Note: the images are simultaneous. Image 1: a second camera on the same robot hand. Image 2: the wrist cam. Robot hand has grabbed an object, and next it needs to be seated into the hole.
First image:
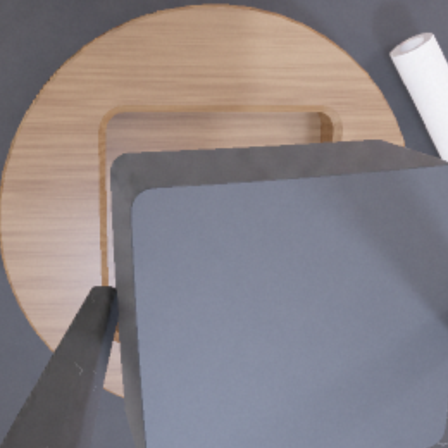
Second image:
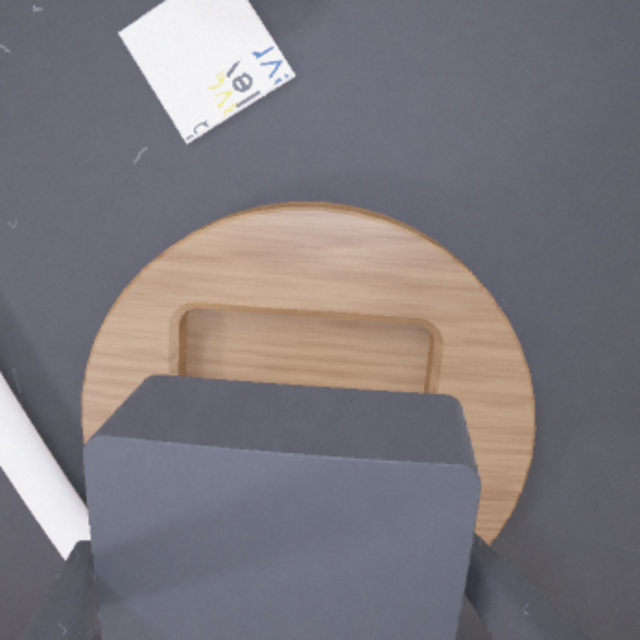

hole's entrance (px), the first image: (223, 227)
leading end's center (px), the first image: (259, 285)
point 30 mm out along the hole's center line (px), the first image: (253, 264)
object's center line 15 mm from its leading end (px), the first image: (284, 313)
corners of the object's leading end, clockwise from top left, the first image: (109, 153), (391, 137), (379, 383), (126, 424)
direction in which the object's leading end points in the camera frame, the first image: [-0.33, -0.06, 0.94]
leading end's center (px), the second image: (293, 527)
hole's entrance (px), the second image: (298, 439)
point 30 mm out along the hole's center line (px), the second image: (288, 497)
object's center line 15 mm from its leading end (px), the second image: (283, 570)
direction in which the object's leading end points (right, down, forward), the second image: [0.15, -0.24, 0.96]
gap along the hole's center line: 42.5 mm
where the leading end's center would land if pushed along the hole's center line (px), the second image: (307, 438)
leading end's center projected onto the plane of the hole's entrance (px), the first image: (215, 229)

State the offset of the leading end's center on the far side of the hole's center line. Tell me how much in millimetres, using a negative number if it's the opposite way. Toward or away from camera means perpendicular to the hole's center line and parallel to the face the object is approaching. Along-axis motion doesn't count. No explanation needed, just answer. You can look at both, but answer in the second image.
-0.4

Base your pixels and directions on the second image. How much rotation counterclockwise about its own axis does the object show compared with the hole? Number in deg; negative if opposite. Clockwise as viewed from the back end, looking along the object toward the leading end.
2

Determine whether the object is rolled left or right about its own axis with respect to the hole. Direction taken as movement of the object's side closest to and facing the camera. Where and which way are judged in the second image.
left

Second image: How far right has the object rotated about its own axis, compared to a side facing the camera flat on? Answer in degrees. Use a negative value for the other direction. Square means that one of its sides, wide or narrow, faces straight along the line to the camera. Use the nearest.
-10

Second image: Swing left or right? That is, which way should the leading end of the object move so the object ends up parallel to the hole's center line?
left
